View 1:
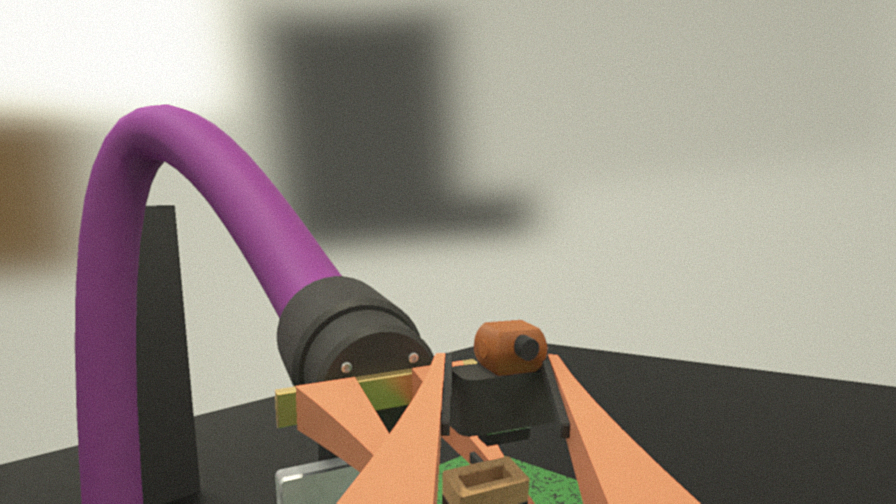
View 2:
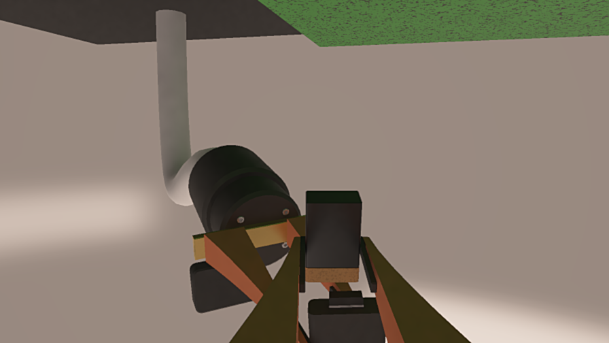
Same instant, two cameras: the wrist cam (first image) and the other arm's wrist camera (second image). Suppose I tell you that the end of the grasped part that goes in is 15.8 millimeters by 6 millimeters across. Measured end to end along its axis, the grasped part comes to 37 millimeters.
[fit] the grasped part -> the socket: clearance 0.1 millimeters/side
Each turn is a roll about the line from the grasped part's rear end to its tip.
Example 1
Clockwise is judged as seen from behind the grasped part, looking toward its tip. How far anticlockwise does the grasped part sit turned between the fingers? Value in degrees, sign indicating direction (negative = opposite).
26.8
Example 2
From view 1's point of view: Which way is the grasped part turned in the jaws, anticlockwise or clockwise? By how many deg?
26.8° anticlockwise
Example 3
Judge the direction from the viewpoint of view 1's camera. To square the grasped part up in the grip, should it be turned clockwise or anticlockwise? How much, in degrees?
26.8° clockwise
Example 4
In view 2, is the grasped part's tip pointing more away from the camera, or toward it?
Toward
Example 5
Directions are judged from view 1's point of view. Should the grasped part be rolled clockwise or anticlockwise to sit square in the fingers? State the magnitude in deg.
26.8° clockwise
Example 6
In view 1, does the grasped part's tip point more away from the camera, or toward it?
Away
